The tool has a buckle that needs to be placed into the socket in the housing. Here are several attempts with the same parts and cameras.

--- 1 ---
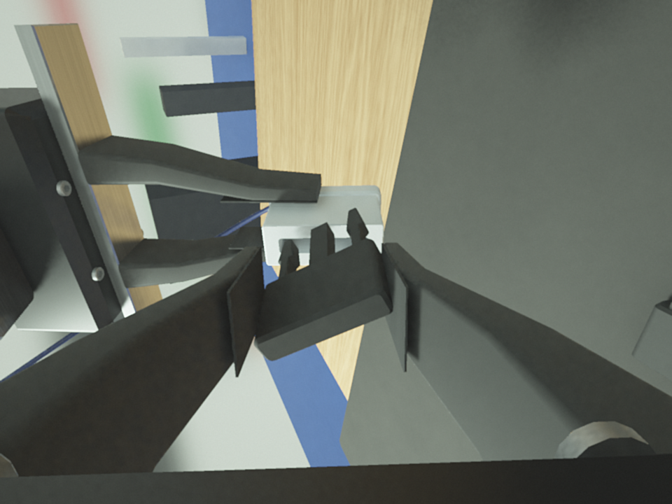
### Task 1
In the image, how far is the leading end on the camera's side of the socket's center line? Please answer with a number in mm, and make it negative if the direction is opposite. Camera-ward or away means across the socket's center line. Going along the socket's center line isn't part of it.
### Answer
5.9

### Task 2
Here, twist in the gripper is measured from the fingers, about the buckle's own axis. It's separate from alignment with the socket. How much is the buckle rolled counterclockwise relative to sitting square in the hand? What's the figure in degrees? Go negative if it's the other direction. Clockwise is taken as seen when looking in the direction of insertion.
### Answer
27

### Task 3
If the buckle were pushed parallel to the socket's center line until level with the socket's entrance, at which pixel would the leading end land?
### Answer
(322, 229)

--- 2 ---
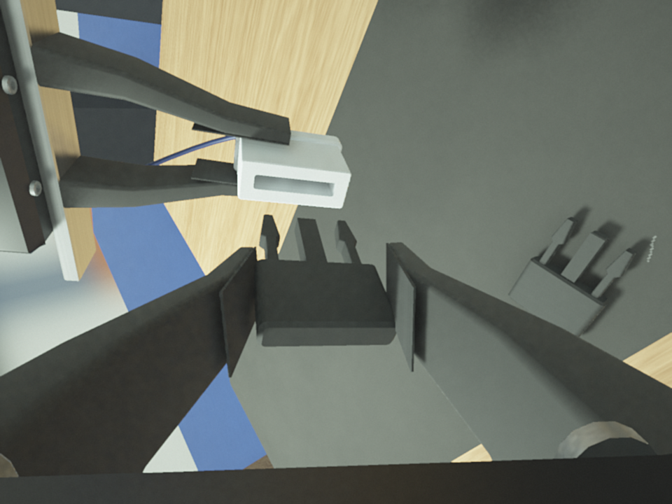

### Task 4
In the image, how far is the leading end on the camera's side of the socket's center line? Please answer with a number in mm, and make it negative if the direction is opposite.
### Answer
0.0

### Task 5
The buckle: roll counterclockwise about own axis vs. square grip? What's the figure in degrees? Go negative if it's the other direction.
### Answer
-14

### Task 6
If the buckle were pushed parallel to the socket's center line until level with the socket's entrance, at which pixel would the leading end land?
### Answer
(295, 186)

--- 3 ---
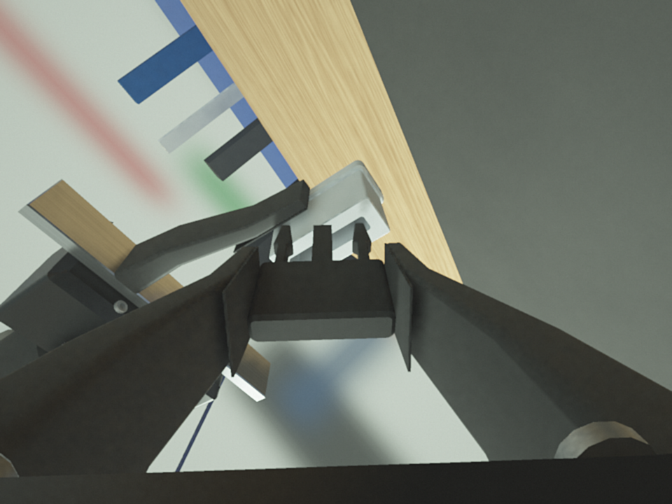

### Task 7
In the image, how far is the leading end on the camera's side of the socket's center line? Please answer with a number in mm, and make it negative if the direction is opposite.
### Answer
6.2

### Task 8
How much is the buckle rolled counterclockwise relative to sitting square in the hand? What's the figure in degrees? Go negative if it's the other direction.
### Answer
0

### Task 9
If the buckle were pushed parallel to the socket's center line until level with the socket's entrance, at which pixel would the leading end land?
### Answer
(322, 228)

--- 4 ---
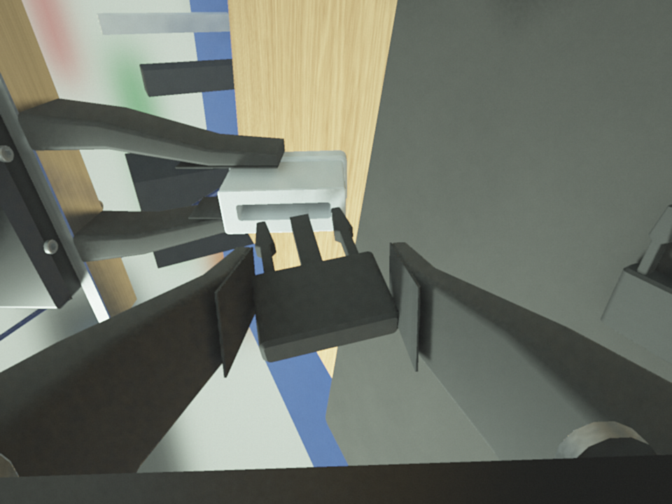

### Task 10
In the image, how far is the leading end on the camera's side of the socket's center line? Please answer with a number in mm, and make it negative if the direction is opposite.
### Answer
-0.5

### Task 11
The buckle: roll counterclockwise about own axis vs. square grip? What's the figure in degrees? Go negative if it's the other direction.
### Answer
2

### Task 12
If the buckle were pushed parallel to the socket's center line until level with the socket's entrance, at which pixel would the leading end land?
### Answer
(300, 215)

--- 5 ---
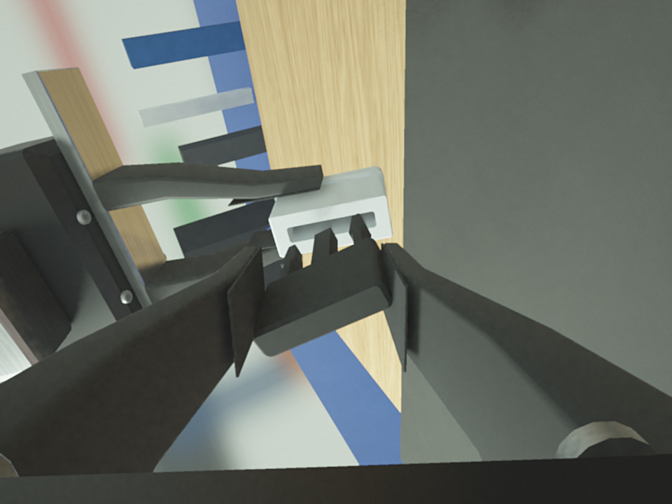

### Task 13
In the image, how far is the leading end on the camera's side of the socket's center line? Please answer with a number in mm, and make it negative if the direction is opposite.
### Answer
-1.2

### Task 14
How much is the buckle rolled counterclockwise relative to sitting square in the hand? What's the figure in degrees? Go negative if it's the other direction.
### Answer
27

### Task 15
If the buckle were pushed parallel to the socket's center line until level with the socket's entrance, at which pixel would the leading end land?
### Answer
(326, 230)

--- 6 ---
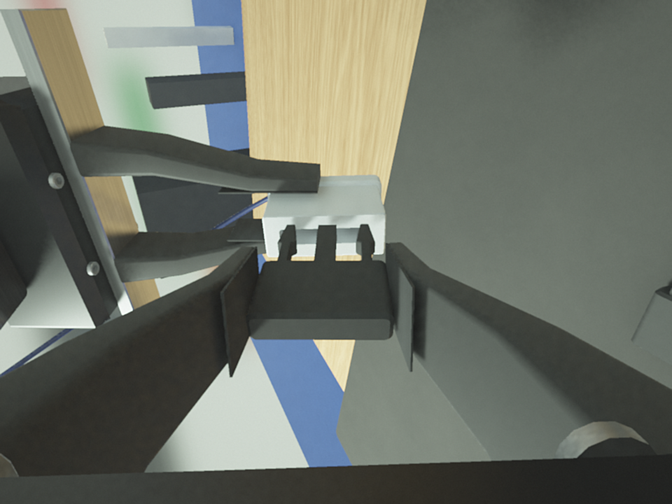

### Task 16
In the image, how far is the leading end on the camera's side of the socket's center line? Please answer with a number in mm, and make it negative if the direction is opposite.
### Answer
2.6

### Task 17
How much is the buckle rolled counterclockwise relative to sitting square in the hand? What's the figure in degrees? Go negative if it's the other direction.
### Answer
0

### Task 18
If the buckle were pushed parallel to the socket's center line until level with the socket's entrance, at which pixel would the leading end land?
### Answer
(327, 229)

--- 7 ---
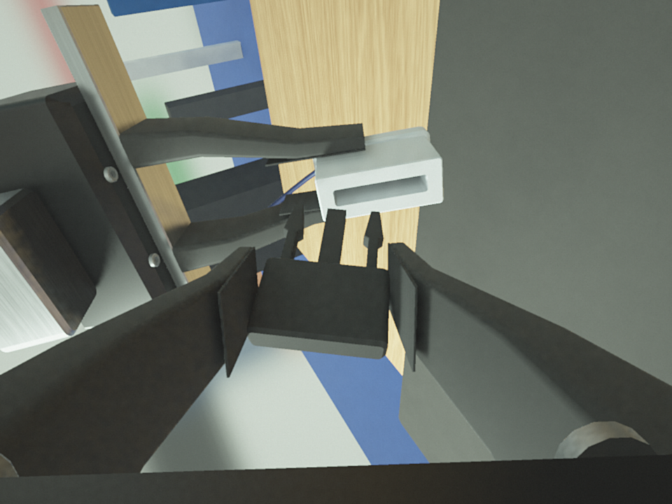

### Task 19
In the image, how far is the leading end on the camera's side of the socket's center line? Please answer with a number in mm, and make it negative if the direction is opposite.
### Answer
-2.3

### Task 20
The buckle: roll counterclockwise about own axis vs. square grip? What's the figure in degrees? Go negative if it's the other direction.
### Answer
-2

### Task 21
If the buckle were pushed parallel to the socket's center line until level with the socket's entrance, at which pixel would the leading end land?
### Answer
(336, 205)

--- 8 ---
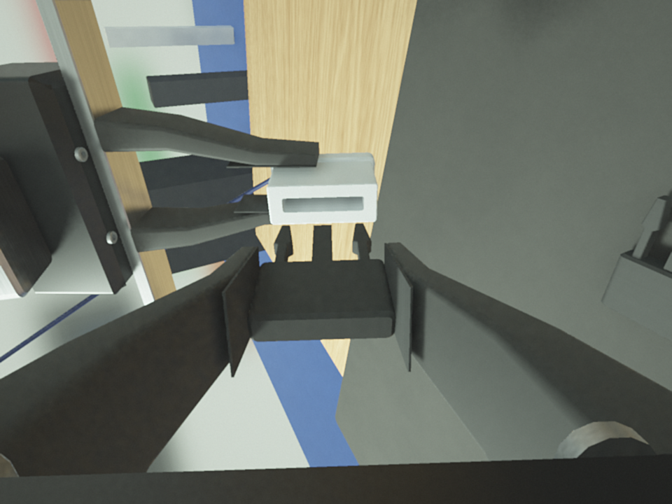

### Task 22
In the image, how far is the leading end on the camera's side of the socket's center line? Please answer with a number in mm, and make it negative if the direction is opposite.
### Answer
0.0

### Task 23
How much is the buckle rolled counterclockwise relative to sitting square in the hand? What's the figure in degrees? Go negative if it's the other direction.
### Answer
0

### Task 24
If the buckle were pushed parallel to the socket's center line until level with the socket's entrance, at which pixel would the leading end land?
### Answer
(323, 204)
